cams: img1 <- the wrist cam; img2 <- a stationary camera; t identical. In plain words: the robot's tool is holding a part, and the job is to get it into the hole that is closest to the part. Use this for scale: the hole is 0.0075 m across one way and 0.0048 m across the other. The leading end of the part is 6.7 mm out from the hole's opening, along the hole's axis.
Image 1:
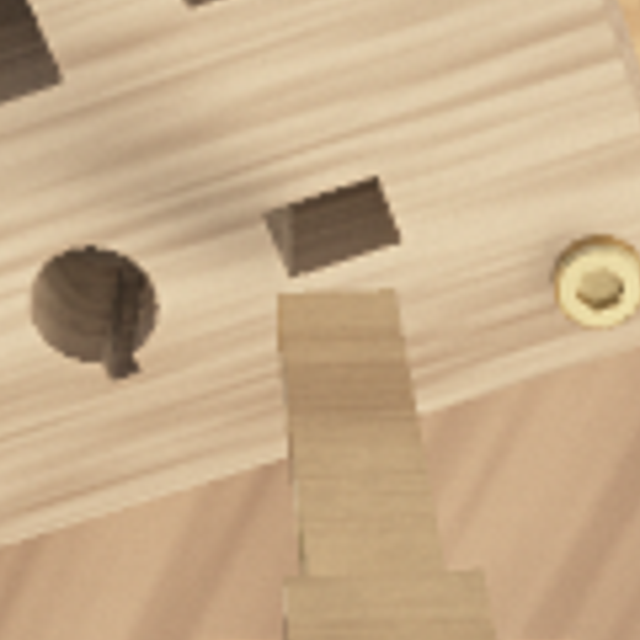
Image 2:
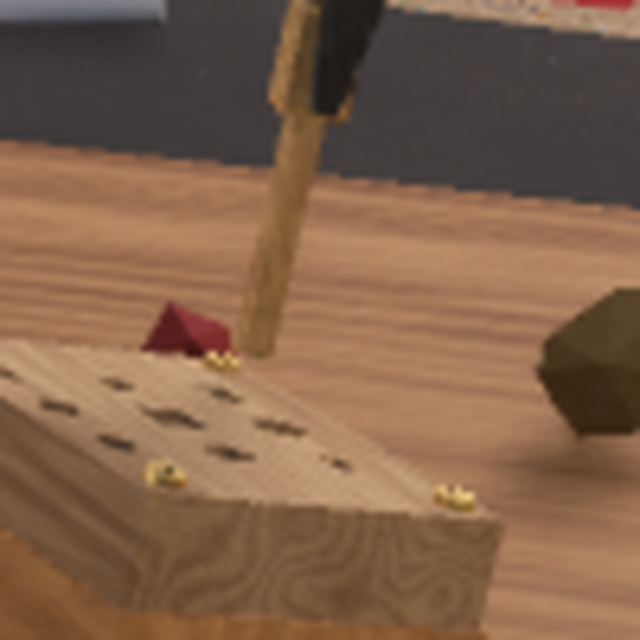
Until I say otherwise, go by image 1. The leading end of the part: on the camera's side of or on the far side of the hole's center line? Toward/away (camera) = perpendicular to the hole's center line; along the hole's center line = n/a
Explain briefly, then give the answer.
Image 1: tip at [336, 321], hole at [332, 227]
Image 2: tip at [251, 353], hole at [221, 394]
Let g be the gap along the axis, d the offset away from image 1's camera, and s the offset to the right in image 1
s ≈ 0.4 mm
In image 1 it looks 5.6 mm out along the axis: 0.43 g + 0.9 d = 5.6
In image 2 it looks 6.8 mm out along the axis: 0.98 g + 0.05 d + 0.2 s = 6.8
Solving: g = 6.7 mm, d = 3.0 mm
So: far side
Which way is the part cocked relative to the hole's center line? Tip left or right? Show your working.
Tip at [336, 321]
30 mm back along its center line: [373, 586]
If it were straight, that would be at [327, 587]
The difference has a component of 46.2 px right
At about 19.24 px/mm, that's 46.2 / 19.24 = 2.4 mm
Its rear end leans asin(2.4 / 30) = 5° that way, so its tip points left
So: left
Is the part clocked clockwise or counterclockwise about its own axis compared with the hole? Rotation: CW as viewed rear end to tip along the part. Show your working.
Across its tip, its midline runs from [277, 323] to [395, 319]
Matched to the hole, that would run from [281, 341] to [391, 301]
So it's rolled about 20° clockwise
So: clockwise
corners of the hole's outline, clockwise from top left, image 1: [261, 212], [377, 174], [403, 242], [289, 279]
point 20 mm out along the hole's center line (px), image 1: [326, 383]
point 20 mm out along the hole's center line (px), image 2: [254, 262]
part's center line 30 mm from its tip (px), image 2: [297, 153]
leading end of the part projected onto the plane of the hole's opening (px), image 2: [240, 397]
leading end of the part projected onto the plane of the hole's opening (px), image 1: [338, 271]
